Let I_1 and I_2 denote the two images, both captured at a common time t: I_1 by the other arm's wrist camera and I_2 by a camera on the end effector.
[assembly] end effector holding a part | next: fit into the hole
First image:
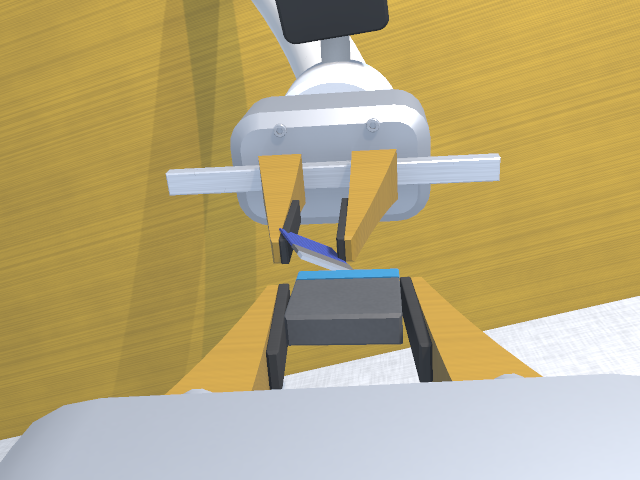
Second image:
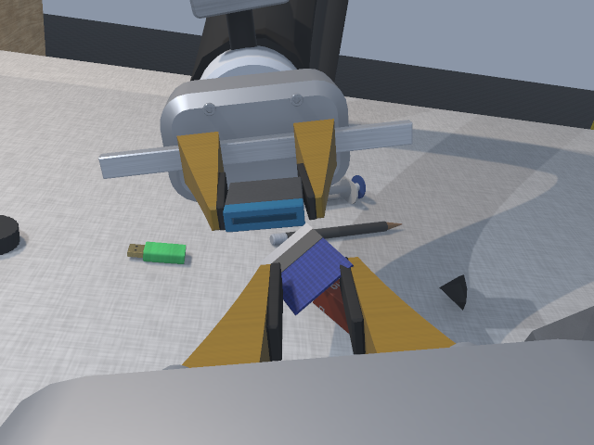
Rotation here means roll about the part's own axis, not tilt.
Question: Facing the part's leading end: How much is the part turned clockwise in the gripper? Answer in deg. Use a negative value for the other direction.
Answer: 29
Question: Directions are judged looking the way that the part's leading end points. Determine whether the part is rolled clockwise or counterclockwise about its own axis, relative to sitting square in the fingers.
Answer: Counterclockwise
